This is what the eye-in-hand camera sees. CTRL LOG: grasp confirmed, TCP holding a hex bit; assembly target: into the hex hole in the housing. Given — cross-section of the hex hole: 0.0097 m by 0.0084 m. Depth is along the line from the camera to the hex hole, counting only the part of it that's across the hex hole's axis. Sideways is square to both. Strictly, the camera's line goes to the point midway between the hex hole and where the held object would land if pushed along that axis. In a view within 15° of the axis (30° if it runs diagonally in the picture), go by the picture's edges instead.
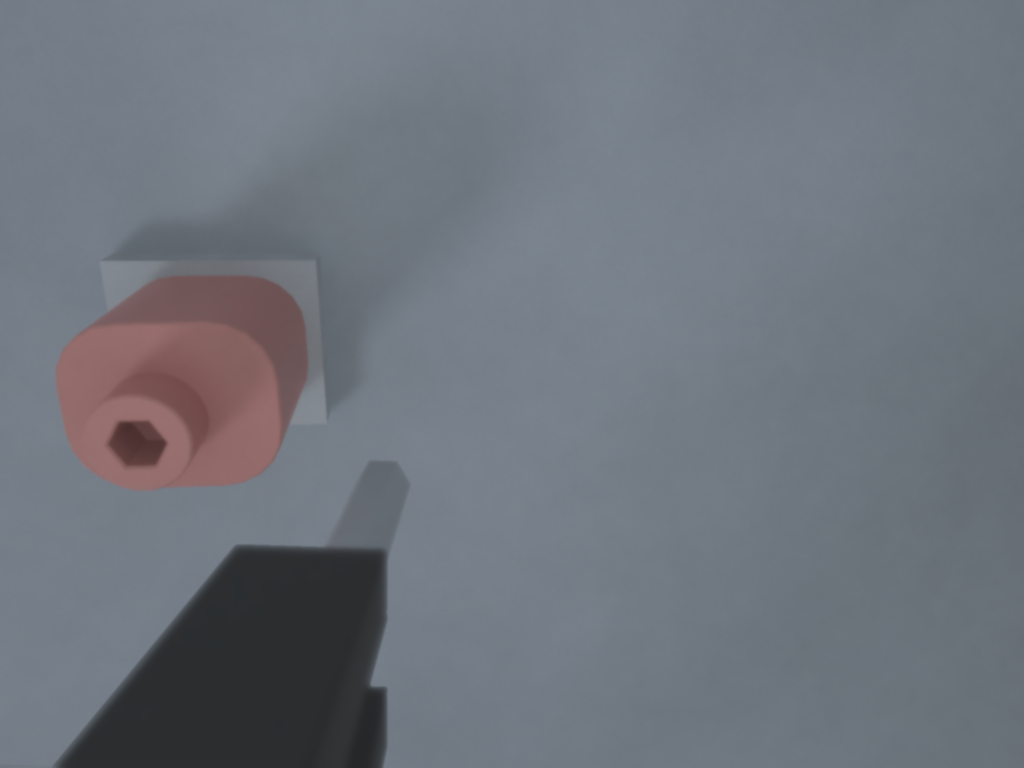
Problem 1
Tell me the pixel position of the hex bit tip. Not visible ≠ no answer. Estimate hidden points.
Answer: [383, 482]
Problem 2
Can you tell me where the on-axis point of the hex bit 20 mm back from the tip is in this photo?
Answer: [363, 532]
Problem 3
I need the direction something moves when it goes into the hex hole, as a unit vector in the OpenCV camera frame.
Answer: [-0.11, -0.36, 0.93]
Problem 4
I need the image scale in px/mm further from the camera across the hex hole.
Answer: 5.2
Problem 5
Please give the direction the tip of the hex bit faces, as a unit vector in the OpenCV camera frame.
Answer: [-0.01, -0.24, 0.97]
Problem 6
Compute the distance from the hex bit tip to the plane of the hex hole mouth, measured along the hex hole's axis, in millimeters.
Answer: 7.6 mm
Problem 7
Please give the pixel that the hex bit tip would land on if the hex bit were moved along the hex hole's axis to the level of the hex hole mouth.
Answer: [385, 462]
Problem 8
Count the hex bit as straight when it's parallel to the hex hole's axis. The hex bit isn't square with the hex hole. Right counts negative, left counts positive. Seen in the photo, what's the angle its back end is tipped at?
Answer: 7.9°
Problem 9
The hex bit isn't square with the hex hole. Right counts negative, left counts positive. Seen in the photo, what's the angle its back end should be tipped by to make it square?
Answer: -7.9°
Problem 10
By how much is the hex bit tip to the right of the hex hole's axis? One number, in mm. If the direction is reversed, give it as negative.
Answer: 39.8
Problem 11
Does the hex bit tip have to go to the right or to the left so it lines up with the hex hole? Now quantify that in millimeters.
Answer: left, 39.8 mm
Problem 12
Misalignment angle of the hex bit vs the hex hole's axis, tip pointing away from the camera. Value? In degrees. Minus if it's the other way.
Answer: 3.9
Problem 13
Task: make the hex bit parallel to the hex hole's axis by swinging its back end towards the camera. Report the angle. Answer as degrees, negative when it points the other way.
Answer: -3.9
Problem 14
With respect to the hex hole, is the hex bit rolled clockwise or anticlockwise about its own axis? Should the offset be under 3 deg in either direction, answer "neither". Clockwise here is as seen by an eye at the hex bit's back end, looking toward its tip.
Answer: neither
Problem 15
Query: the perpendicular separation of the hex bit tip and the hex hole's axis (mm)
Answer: 42.0 mm
